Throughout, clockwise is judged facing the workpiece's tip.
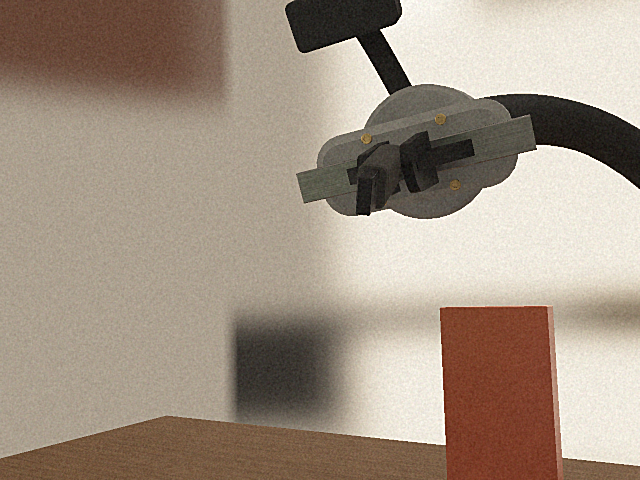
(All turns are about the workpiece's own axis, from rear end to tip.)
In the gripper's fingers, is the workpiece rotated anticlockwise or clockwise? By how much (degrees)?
clockwise, 20°
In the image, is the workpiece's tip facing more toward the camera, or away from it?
toward
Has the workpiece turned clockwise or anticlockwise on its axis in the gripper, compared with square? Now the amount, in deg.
clockwise, 20°
